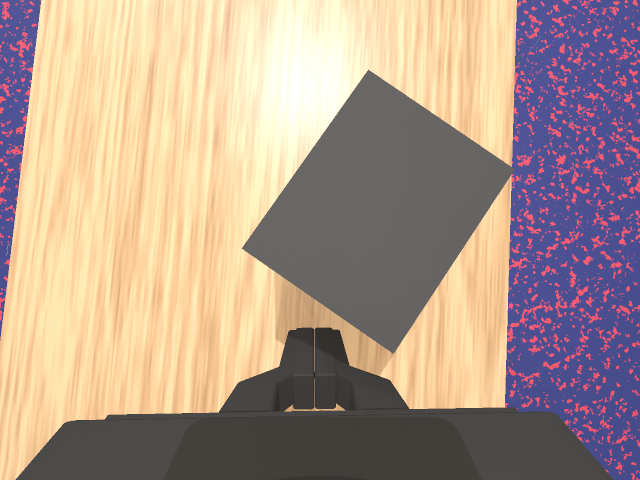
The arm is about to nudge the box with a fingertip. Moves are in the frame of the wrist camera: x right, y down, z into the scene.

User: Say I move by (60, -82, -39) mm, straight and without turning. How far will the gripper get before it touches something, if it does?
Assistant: About 13 mm
